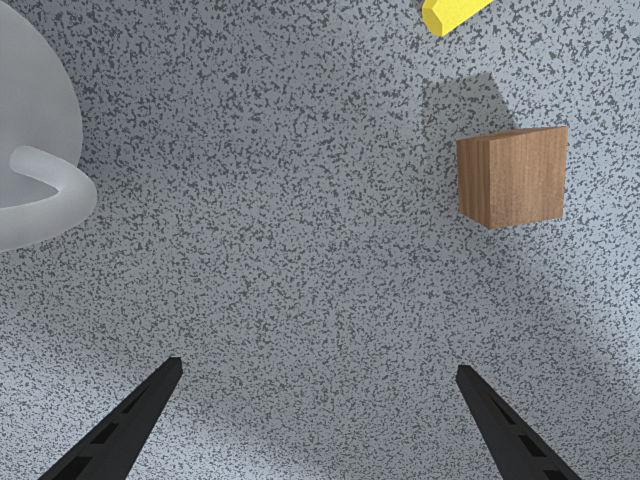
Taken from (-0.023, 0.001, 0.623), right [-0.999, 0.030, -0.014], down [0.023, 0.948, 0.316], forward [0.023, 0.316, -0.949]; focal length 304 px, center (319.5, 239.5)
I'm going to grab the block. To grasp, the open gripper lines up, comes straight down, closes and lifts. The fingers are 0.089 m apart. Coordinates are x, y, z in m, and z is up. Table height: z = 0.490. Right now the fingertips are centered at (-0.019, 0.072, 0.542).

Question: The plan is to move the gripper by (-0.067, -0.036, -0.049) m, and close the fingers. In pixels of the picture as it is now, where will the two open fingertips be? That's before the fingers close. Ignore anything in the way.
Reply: (370, 217) and (576, 221)

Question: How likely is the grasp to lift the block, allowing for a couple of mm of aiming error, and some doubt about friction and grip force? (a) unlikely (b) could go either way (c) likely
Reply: a

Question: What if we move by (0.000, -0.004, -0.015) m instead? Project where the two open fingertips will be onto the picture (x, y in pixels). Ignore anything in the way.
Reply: (198, 328) and (441, 334)
